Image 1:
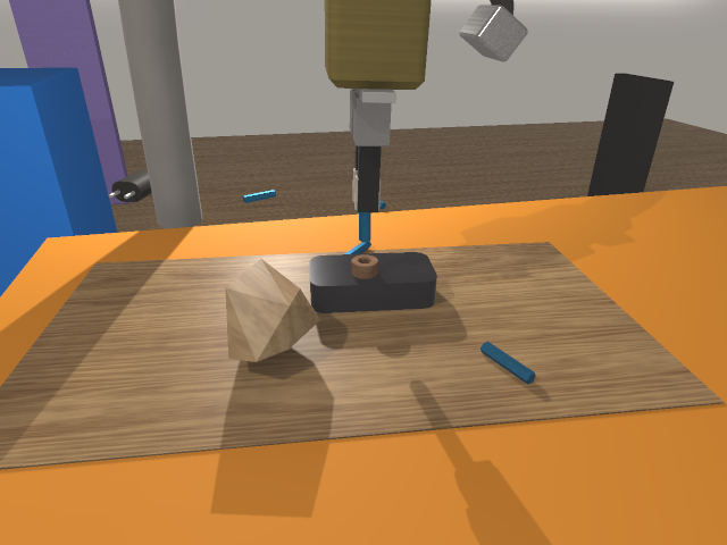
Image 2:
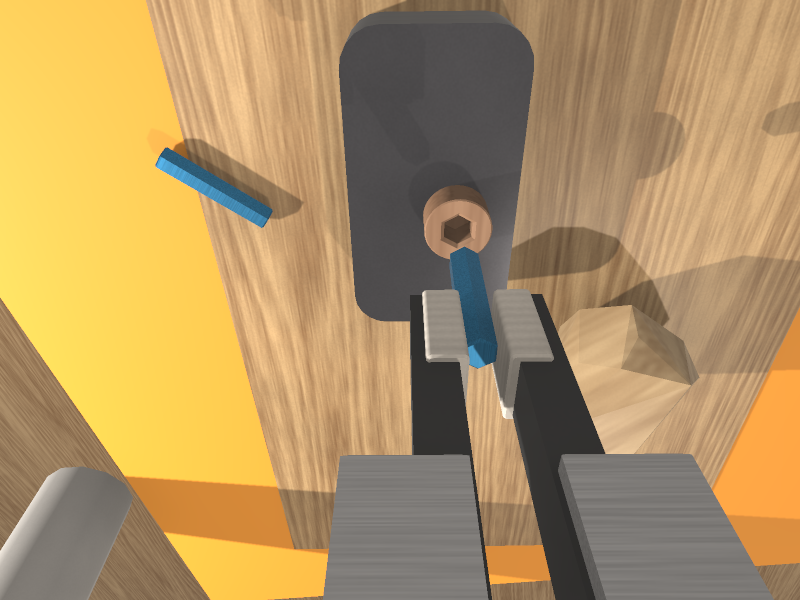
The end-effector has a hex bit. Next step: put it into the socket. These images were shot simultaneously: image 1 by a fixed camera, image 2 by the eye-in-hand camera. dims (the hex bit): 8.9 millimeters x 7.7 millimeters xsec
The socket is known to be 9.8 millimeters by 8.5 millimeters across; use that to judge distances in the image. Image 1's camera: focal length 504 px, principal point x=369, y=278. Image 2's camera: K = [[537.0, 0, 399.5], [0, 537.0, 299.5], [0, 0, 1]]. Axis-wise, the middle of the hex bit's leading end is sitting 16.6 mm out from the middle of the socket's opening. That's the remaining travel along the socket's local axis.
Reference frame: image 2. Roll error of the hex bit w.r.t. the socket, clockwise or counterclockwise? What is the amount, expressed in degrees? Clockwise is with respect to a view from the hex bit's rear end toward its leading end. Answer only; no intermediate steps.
0.0°
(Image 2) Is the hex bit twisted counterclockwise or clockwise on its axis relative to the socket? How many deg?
0.0°
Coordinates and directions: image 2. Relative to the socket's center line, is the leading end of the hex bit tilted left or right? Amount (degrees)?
Right, 0.5°
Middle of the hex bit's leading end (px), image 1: x=365, y=240
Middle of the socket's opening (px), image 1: x=364, y=260
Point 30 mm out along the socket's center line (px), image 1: x=365, y=224
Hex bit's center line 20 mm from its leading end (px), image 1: x=365, y=215
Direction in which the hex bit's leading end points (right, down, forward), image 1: [-0.01, 0.89, 0.47]
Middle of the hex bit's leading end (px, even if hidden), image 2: x=463, y=259
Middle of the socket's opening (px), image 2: x=458, y=231
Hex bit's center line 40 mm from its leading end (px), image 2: x=479, y=354
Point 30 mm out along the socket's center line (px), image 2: x=468, y=285
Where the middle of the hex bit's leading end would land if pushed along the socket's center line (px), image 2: x=458, y=231
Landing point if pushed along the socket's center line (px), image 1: x=364, y=260
